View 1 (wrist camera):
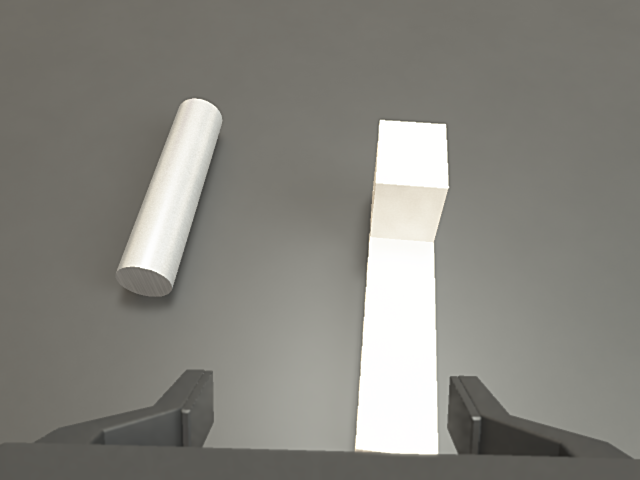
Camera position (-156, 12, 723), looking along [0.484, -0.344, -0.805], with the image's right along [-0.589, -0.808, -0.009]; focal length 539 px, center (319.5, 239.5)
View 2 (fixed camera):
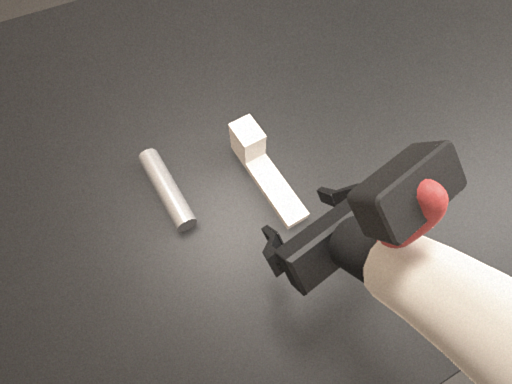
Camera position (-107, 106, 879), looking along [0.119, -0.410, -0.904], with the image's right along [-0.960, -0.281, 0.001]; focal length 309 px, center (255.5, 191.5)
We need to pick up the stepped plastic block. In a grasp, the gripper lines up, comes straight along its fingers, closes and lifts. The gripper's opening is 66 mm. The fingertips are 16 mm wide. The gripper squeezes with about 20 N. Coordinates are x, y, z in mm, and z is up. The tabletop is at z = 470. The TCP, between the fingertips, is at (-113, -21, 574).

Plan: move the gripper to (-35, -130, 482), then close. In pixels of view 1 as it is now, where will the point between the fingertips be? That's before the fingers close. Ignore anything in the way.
(403, 234)

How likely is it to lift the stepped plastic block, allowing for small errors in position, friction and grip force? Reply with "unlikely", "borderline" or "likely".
likely

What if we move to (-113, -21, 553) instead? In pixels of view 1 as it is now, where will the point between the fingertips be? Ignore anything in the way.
(329, 423)

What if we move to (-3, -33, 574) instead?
(186, 158)

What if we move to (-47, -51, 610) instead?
(282, 129)

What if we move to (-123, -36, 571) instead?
(395, 400)
